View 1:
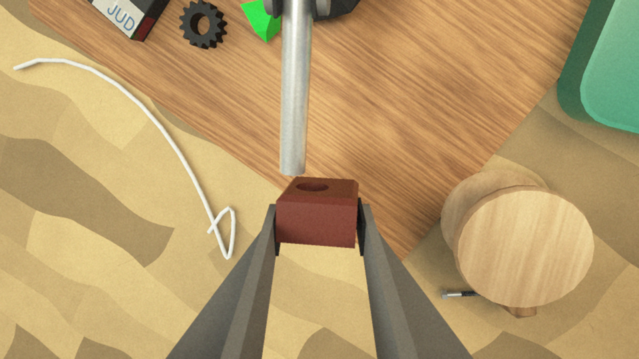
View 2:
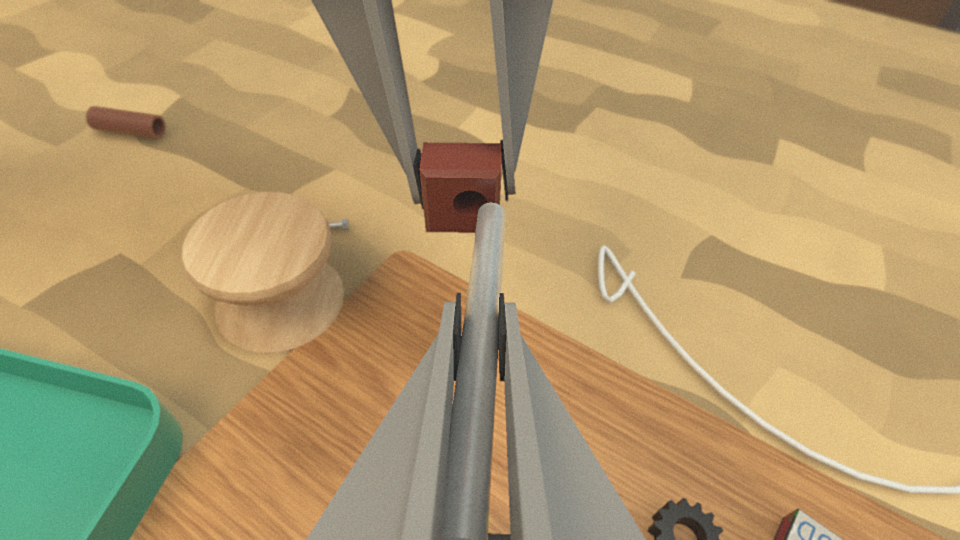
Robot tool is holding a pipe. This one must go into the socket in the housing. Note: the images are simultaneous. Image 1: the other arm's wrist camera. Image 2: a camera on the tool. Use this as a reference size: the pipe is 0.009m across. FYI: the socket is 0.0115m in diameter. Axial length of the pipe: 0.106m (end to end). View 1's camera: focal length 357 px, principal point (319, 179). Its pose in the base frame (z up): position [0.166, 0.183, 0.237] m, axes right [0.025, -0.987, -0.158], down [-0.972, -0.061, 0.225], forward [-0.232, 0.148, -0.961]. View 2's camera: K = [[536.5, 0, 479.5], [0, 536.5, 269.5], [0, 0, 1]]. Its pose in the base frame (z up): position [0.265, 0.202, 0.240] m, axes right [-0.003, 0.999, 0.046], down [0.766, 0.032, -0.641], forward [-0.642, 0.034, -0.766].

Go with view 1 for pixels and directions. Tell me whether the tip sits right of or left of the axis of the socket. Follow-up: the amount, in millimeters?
Left, 7 mm
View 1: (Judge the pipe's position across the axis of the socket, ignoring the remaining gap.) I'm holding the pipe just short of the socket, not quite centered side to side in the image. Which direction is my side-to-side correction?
Rightward.
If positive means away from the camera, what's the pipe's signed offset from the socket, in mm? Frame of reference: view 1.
+1 mm
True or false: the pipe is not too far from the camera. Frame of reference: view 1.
False
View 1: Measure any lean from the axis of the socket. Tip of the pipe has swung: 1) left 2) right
1
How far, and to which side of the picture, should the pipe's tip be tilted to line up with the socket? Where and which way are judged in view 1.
2° to the right
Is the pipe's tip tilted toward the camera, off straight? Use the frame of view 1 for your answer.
No.
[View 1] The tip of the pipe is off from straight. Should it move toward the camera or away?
toward
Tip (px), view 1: (292, 170)
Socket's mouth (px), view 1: (312, 186)
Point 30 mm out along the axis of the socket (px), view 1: (314, 98)
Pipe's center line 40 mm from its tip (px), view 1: (296, 47)
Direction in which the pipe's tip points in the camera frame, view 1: [-0.06, 0.90, 0.44]
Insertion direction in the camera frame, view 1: [-0.03, 0.97, 0.25]
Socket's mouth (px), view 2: (470, 203)
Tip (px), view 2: (491, 214)
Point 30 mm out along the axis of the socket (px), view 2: (468, 273)
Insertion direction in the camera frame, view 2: [0.01, -0.75, 0.66]
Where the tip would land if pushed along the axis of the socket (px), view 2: (491, 203)
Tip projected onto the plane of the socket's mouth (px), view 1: (292, 185)
